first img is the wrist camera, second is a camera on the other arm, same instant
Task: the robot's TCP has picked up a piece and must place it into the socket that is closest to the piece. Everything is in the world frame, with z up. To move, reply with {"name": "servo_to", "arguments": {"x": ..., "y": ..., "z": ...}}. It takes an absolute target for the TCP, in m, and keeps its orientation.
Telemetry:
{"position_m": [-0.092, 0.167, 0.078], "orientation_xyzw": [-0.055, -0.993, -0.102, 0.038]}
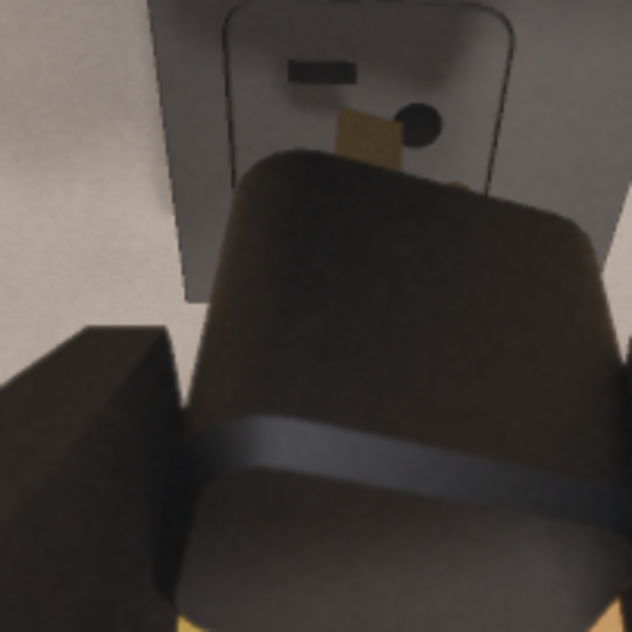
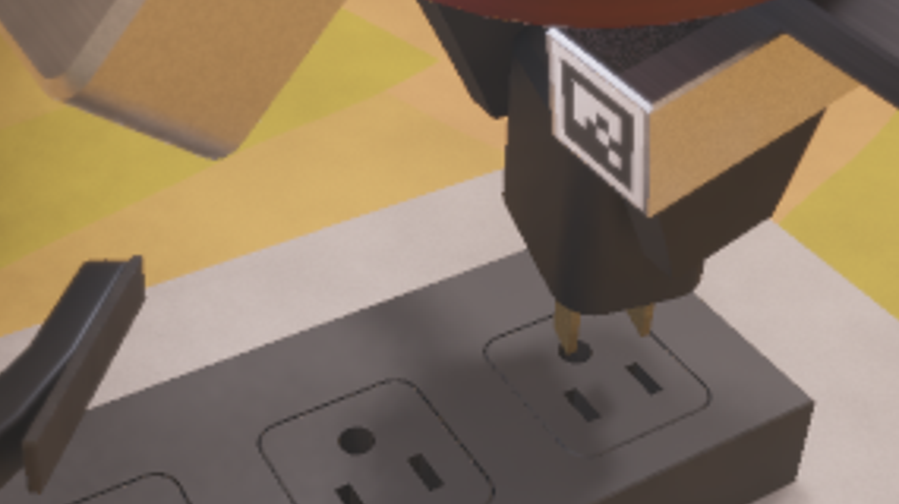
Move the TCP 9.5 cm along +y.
{"name": "servo_to", "arguments": {"x": -0.092, "y": 0.262, "z": 0.078}}
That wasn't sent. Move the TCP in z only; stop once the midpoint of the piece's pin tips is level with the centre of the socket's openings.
{"name": "servo_to", "arguments": {"x": -0.092, "y": 0.167, "z": 0.066}}
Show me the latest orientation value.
[-0.055, -0.993, -0.102, 0.038]
